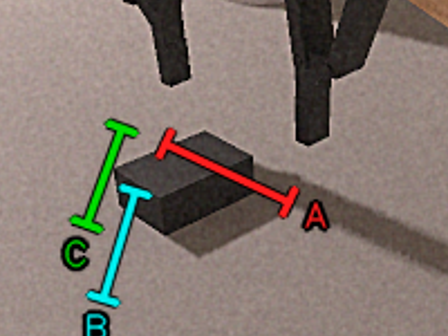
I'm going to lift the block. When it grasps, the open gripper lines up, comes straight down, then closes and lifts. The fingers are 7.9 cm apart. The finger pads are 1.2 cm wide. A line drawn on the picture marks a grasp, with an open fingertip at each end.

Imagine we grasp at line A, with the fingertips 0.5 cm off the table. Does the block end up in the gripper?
Yes
